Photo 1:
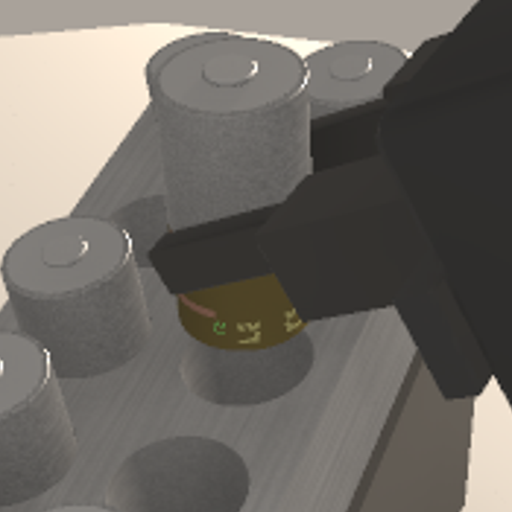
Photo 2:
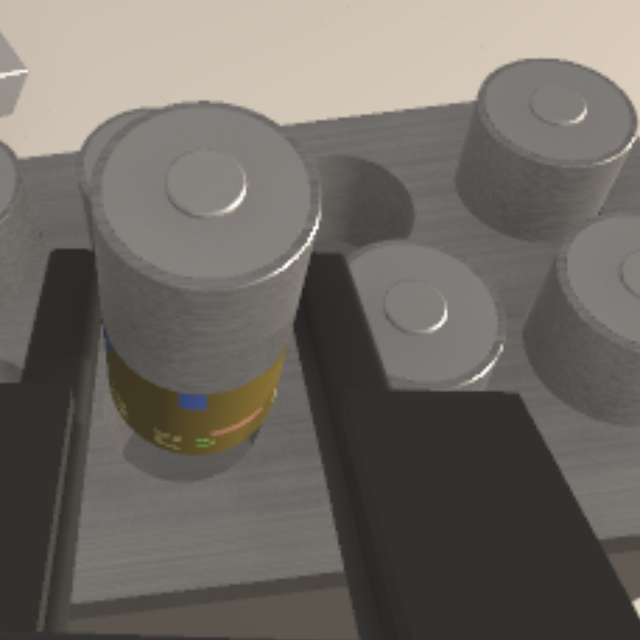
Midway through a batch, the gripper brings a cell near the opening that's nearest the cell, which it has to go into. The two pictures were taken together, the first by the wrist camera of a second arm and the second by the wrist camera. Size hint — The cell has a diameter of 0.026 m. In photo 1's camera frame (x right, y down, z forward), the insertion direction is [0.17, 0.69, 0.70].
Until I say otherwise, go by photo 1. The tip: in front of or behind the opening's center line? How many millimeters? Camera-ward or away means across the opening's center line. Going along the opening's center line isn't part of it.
Behind, 1.2 mm
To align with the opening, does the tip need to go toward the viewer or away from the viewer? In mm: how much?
Toward, 1.2 mm
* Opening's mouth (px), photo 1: (246, 359)
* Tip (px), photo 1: (246, 308)
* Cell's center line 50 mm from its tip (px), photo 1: (229, 74)
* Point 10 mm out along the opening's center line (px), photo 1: (239, 320)
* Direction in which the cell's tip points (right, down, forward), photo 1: [0.09, 0.72, 0.69]
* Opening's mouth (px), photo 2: (182, 402)
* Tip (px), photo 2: (192, 372)
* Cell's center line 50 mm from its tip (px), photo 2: (205, 187)
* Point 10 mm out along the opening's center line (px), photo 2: (180, 374)
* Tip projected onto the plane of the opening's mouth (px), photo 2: (194, 406)
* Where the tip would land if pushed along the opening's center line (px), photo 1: (254, 353)
